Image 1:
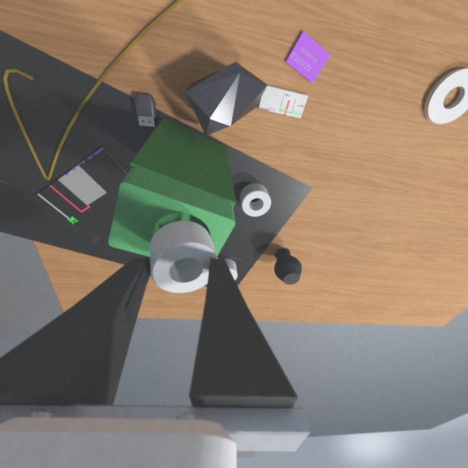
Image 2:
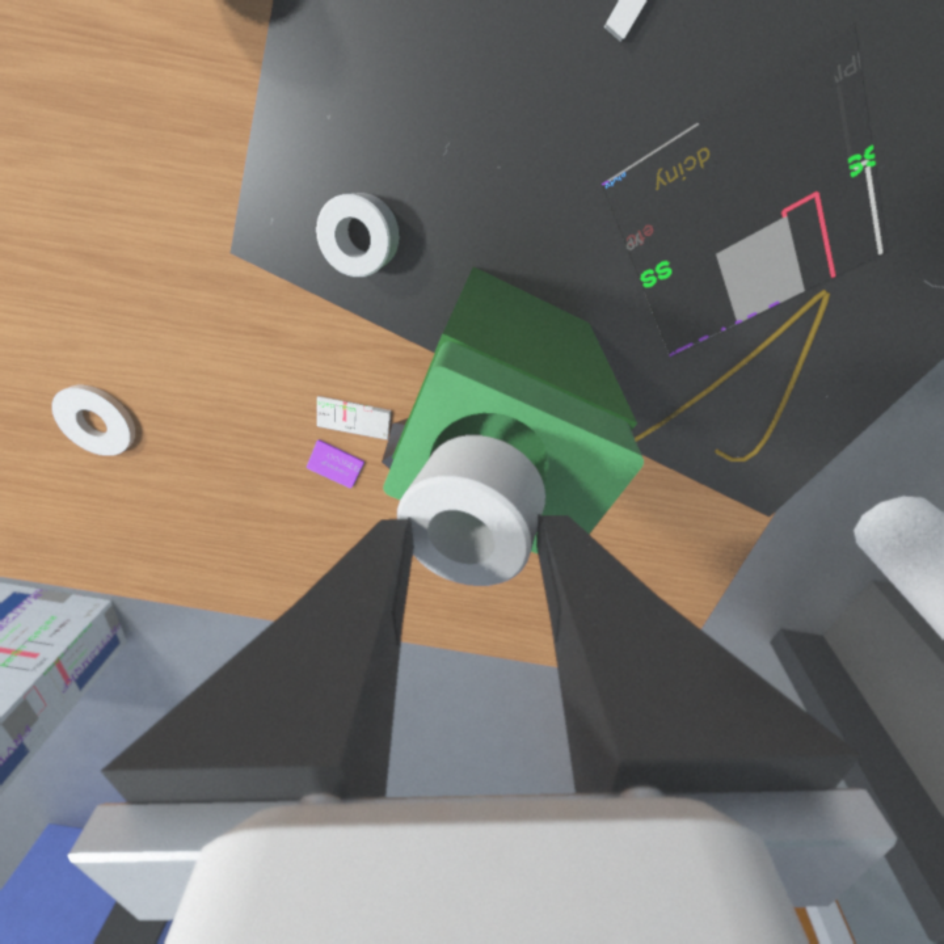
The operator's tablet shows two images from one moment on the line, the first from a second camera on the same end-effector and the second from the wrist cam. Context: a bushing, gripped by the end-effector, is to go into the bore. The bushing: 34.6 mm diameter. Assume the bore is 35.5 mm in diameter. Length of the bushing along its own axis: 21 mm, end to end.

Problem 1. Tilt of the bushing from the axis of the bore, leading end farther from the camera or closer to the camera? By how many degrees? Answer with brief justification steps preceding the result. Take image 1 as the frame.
If it were straight, the bushing would be seen about 41° from end-on
It's seen about 38° from end-on
Its back end leans 41 - 38 = 3° closer to the camera, so its leading end points farther from the camera
Answer: farther, 3°
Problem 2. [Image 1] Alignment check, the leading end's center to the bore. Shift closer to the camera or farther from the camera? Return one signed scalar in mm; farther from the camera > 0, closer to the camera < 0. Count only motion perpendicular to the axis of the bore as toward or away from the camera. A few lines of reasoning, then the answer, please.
Image 1: leading end at [181, 246], bore at [181, 237]
Image 2: leading end at [483, 490], bore at [488, 467]
Let g be the gap along the axis, d the offset away from image 1's camera, and s the offset to the right in image 1
s ≈ 0.5 mm
In image 1 it looks 5.1 mm out along the axis: 0.63 g + 0.78 d = 5.1
In image 2 it looks 6.6 mm out along the axis: 0.53 g - 0.84 d - 0.13 s = 6.6
Solving: g = 10.1 mm, d = -1.6 mm
Answer: 1.6
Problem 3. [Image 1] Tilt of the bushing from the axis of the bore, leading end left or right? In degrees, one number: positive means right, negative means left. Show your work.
Leading end at [181, 246]
20 mm back along its center line: [186, 270]
If it were straight, that would be at [177, 271]
The difference has a component of 8.2 px right
At about 1.99 px/mm, that's 8.2 / 1.99 = 4.1 mm
Its back end leans asin(4.1 / 20) = 12° that way, so its leading end points left
Answer: -12
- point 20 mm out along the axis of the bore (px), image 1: [178, 260]
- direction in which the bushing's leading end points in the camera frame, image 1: [-0.29, -0.57, 0.77]
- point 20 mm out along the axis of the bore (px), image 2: [484, 507]
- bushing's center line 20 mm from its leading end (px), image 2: [461, 536]
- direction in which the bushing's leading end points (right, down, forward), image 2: [0.29, -0.54, 0.79]
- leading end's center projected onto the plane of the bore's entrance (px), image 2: [485, 471]
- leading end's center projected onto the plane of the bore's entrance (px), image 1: [183, 235]
